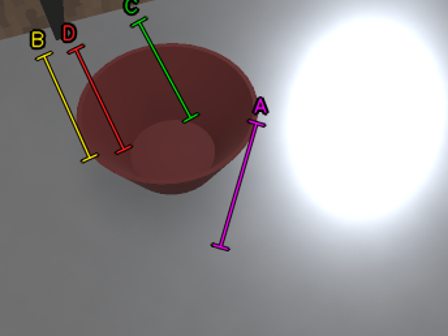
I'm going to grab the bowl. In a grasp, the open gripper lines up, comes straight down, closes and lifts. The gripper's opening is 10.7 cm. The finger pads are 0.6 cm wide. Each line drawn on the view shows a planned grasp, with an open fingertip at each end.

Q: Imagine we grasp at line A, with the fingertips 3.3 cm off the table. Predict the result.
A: A finger hits the bowl on the way in.
